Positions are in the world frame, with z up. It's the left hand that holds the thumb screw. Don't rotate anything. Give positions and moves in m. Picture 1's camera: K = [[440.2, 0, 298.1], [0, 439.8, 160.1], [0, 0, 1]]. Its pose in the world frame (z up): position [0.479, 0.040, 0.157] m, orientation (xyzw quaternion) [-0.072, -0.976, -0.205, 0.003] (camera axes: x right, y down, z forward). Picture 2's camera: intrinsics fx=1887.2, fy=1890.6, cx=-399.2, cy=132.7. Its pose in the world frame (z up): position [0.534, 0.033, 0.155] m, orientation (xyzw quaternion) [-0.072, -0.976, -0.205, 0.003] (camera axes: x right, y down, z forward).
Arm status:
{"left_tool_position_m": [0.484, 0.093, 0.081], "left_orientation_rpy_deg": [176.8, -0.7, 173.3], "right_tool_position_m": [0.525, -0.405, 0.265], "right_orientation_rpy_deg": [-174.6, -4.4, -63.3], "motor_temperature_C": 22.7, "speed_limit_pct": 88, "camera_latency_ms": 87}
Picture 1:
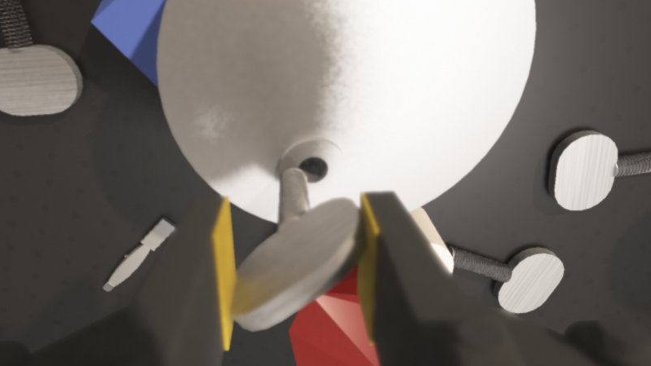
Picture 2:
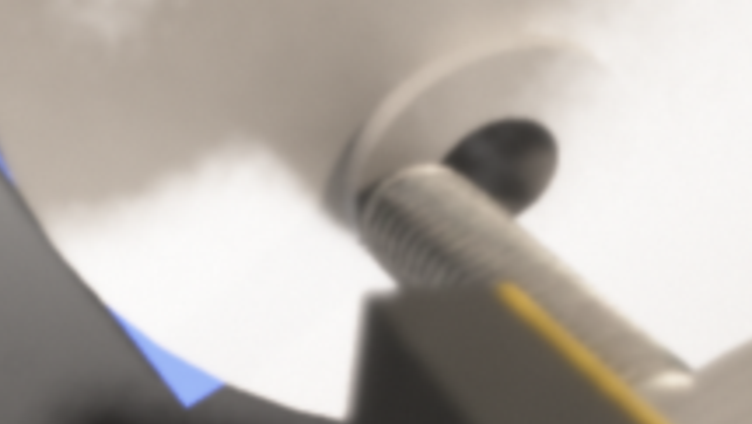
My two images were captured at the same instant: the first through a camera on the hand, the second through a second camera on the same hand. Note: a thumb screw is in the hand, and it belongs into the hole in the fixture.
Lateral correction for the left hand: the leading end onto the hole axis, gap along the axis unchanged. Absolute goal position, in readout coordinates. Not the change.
[0.478, 0.092, 0.081]
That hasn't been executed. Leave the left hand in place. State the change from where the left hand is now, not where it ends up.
[0.000, 0.000, 0.000]
